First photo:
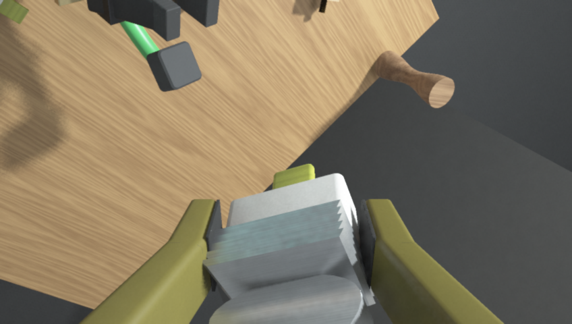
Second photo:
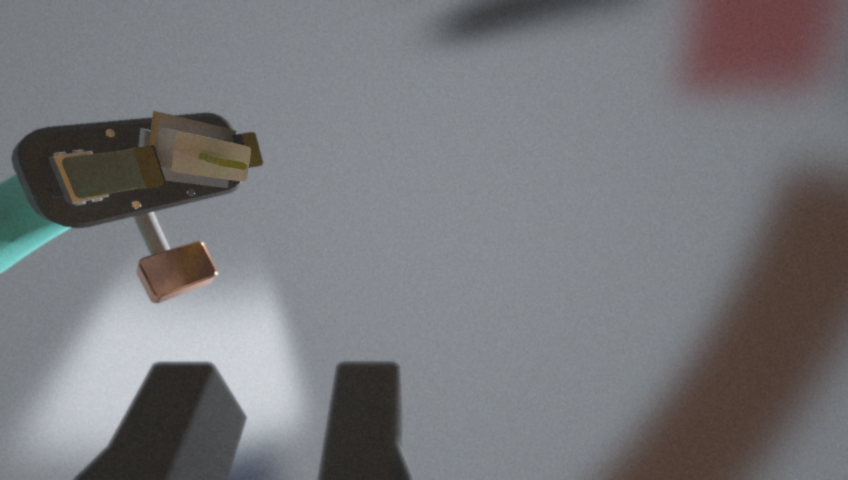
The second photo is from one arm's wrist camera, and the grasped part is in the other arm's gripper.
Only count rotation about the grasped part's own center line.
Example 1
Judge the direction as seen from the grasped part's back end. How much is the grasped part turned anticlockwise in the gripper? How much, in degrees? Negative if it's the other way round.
20
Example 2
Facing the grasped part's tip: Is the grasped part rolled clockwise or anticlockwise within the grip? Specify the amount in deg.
clockwise, 20°
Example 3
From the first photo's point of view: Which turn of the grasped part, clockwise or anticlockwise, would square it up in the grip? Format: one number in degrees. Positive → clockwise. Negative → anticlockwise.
20
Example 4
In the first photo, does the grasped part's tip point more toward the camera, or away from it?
away
